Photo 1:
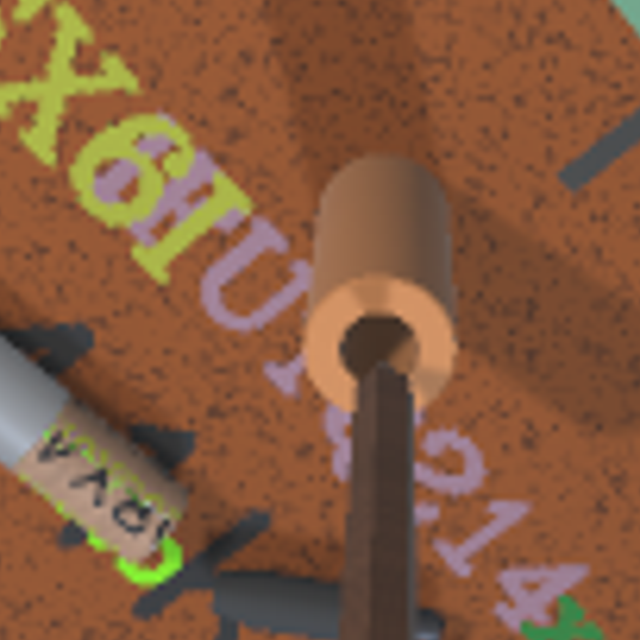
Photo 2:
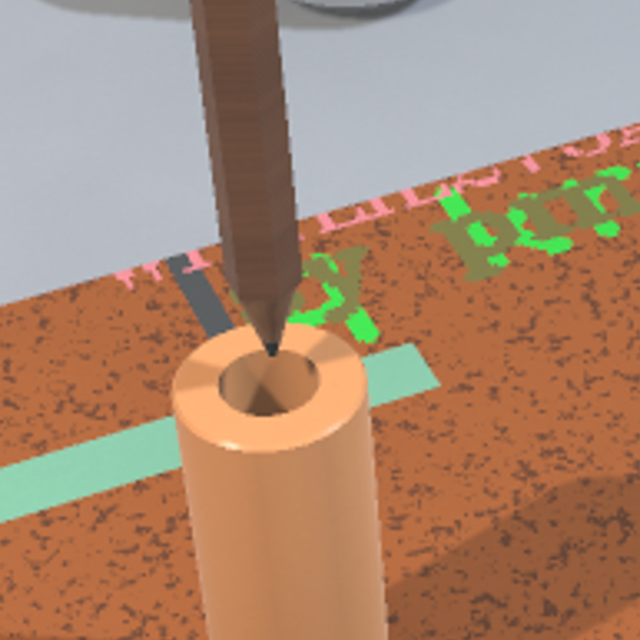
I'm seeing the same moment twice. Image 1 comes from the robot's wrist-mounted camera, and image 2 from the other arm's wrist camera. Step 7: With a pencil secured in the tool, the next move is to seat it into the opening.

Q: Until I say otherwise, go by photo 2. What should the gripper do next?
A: It's lined up and straight, so slide it straight in.
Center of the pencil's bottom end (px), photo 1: (385, 362)
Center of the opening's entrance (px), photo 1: (379, 350)
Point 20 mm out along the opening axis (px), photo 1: (377, 422)
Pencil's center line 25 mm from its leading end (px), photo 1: (383, 458)
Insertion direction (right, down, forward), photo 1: [0.02, -0.45, 0.89]
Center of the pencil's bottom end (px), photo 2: (273, 354)
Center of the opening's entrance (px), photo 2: (269, 382)
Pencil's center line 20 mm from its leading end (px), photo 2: (253, 181)
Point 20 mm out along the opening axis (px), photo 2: (249, 211)
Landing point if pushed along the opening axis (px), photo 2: (275, 378)
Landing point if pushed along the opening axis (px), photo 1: (385, 353)
